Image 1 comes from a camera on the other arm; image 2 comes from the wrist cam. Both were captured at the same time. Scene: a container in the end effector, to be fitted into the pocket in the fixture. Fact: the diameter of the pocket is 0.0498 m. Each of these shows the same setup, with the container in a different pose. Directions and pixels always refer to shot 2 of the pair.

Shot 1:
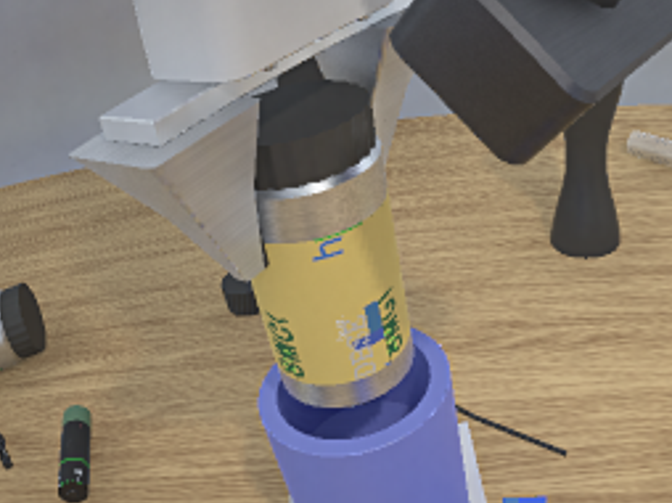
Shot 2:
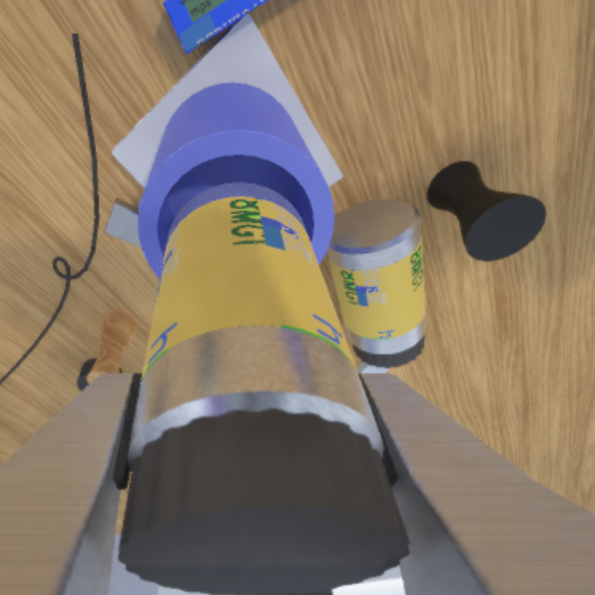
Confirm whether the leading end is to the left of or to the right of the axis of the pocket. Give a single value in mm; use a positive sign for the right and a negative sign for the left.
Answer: 0.0

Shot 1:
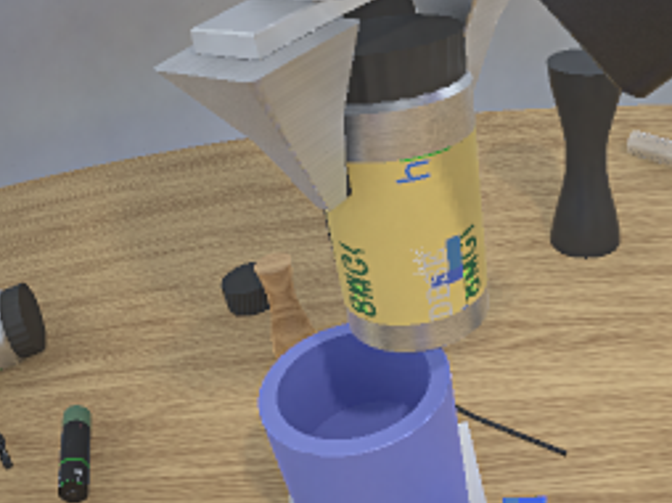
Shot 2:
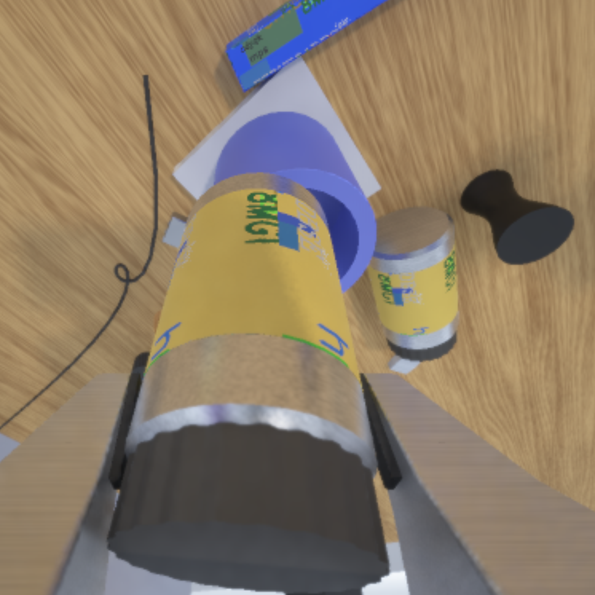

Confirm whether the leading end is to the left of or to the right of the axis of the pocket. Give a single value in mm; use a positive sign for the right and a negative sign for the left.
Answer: -10.7

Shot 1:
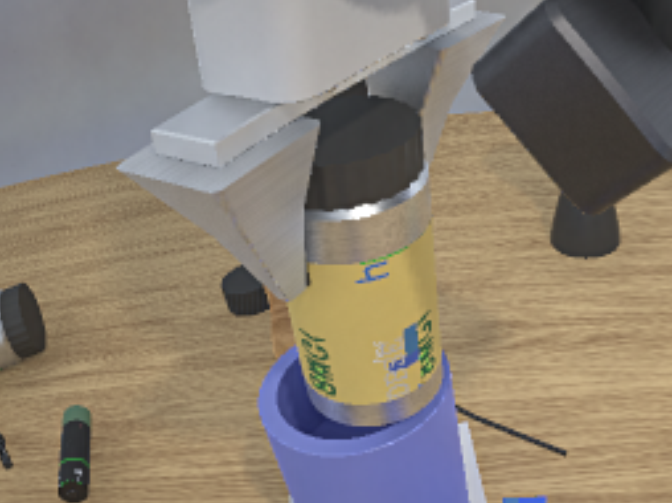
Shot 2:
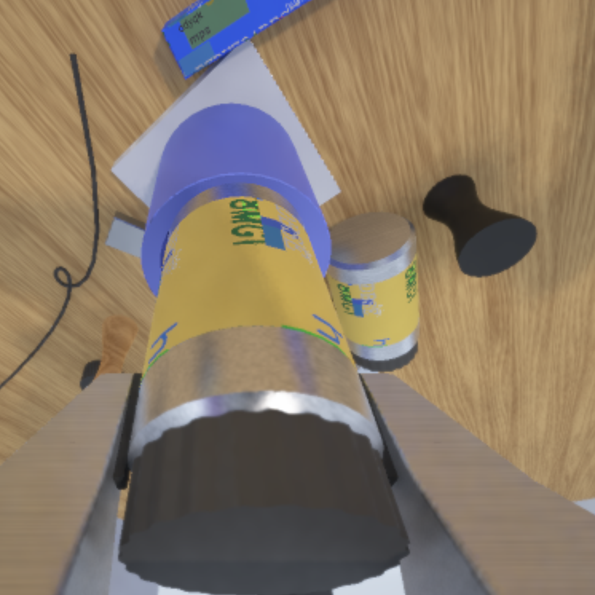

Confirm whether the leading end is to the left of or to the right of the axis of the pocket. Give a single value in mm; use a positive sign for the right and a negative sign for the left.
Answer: 0.7
